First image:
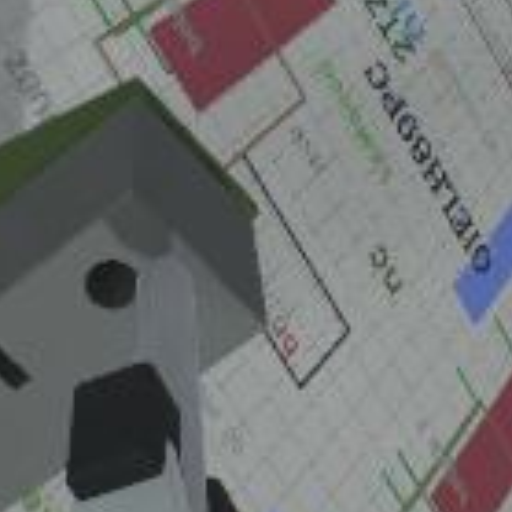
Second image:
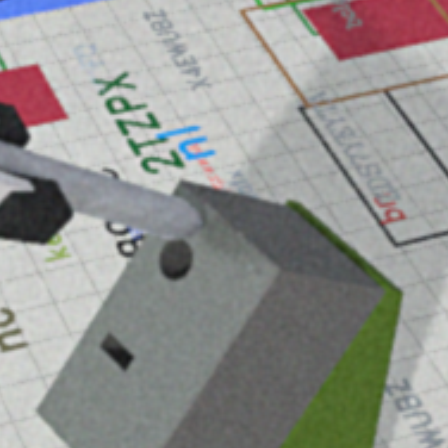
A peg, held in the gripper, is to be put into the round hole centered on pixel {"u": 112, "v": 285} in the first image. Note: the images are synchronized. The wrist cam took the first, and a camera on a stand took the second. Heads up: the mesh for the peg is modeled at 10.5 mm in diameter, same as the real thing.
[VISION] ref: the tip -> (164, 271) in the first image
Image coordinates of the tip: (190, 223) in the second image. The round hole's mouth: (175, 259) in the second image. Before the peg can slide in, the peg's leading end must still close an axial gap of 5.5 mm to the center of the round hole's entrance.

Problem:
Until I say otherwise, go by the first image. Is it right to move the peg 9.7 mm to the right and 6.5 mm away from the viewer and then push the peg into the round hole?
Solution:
Not yet. That move goes the wrong way. Swing the peg's rear end 3° away from the viewer, pivoting on its tip. Move the peg 9.7 mm to the left and 6.5 mm away from the viewer. Then slide it straight in.
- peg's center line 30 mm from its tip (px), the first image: (165, 353)
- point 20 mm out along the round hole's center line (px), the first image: (108, 341)
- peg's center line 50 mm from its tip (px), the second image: (59, 184)
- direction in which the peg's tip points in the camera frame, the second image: [0.64, 0.15, 0.75]
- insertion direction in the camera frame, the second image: [0.64, 0.11, 0.76]
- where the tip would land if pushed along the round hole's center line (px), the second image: (204, 226)
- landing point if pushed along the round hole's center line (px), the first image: (164, 257)
